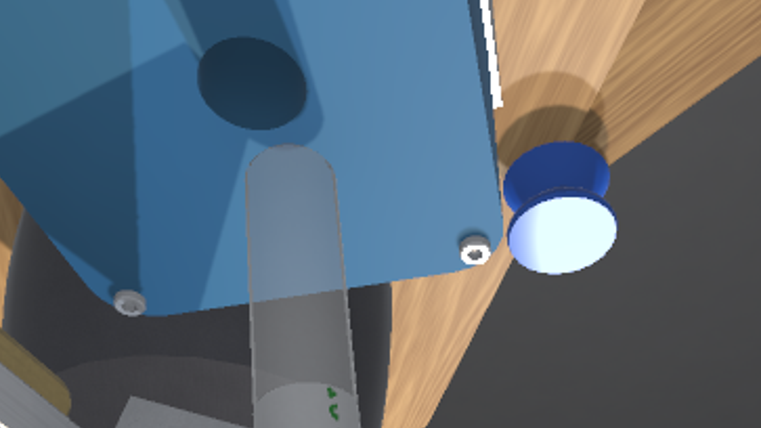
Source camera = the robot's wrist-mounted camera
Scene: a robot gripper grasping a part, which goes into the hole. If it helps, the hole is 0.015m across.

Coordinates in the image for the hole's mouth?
(252, 86)
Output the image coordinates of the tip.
(290, 177)
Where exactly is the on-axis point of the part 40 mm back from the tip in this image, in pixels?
(305, 403)
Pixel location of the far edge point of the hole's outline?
(250, 129)
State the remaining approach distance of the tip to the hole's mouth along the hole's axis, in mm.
7 mm
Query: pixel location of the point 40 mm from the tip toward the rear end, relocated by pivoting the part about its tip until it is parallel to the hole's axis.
(281, 408)
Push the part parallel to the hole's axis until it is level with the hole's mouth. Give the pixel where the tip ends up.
(291, 144)
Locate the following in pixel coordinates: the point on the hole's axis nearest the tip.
(249, 119)
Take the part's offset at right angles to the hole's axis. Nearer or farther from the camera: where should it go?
nearer
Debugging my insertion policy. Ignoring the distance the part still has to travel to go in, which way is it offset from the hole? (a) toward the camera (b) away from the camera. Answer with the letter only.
b
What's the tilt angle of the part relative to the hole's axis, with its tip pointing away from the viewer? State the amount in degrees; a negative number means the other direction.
2
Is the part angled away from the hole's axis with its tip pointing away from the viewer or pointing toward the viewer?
Away
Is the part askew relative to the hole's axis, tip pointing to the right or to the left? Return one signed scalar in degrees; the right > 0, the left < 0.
-4
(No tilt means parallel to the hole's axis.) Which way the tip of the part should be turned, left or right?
It should be turned to the right.
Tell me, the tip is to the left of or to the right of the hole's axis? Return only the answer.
Right
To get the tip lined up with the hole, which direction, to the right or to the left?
Left
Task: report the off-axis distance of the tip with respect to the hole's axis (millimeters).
11 mm
